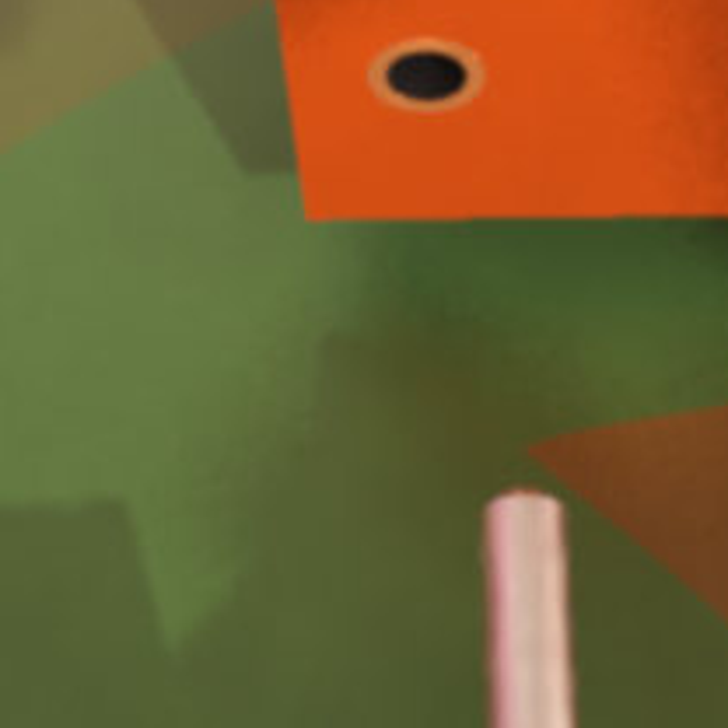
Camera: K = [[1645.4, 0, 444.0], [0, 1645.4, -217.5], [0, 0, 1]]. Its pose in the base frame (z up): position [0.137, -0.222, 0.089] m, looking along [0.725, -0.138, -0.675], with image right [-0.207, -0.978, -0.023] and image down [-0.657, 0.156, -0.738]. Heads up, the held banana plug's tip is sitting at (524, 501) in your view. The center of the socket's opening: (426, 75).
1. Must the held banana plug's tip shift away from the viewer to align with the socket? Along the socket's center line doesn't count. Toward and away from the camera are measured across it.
no
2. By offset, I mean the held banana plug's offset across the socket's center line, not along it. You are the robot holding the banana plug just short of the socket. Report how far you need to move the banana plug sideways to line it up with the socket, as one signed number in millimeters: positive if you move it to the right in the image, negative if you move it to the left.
-5 mm
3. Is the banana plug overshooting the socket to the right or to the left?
right
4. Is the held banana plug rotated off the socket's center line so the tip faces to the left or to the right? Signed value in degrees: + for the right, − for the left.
0
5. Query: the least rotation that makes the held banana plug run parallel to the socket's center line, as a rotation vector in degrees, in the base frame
[0, 0, 0]
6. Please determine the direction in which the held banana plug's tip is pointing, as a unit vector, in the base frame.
[0.98, -0.21, 0.01]
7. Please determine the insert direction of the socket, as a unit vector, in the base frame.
[0.98, -0.21, 0.00]
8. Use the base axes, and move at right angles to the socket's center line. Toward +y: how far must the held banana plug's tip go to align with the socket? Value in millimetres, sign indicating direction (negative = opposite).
4
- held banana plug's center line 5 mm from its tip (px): (528, 614)
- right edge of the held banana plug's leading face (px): (554, 501)
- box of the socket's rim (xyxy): [385, 50, 467, 100]
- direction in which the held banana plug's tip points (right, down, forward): [0.00, -0.68, 0.73]
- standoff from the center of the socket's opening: 19 mm
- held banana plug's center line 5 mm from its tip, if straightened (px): (528, 614)
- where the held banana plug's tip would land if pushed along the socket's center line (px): (512, 156)
